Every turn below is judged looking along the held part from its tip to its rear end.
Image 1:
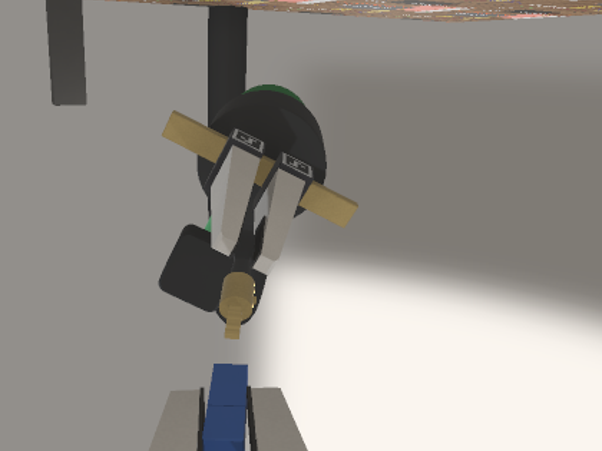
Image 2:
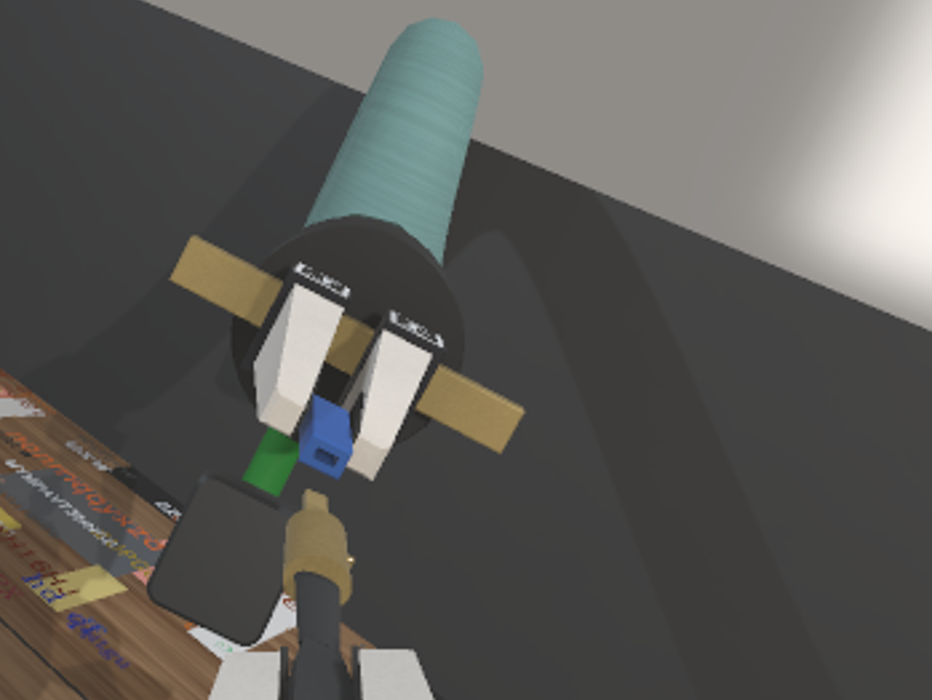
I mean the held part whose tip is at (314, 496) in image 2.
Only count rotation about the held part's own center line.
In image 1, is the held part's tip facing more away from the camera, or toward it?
toward
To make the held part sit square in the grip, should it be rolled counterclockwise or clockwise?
clockwise
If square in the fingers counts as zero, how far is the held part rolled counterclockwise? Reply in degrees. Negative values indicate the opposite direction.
24
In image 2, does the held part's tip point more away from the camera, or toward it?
away
